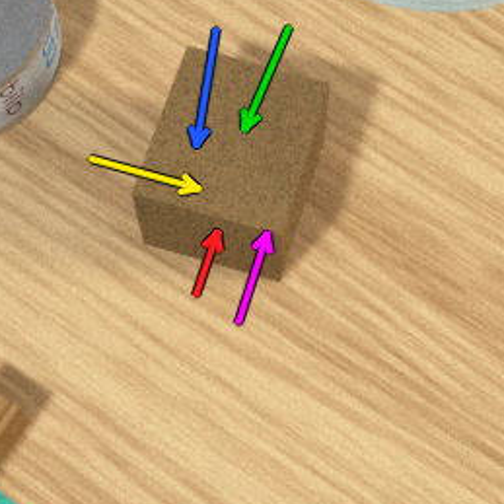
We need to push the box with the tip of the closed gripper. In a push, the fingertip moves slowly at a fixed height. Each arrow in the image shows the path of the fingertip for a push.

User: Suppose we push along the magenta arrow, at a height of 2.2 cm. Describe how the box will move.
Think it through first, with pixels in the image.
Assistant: The push goes from (238, 322) to (267, 233).
In the image, it goes mostly up.
The center of mass is at (234, 165).
The push's line passes right of the center of mass.
Pushing up, right of the center of mass, turns it counterclockwise.
Answer: It slides, and turns counterclockwise by about 15° (seen from above).
